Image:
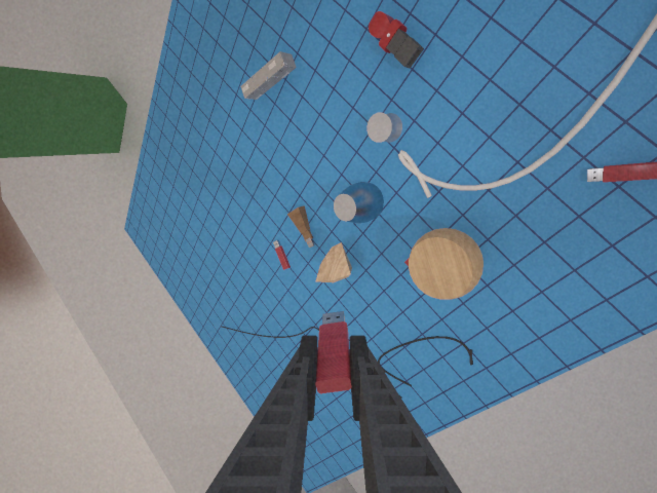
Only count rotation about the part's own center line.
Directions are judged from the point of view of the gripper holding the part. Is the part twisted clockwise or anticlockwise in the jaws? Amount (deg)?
Anticlockwise, 9.8 deg
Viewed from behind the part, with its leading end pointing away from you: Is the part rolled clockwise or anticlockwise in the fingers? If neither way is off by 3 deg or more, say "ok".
Anticlockwise
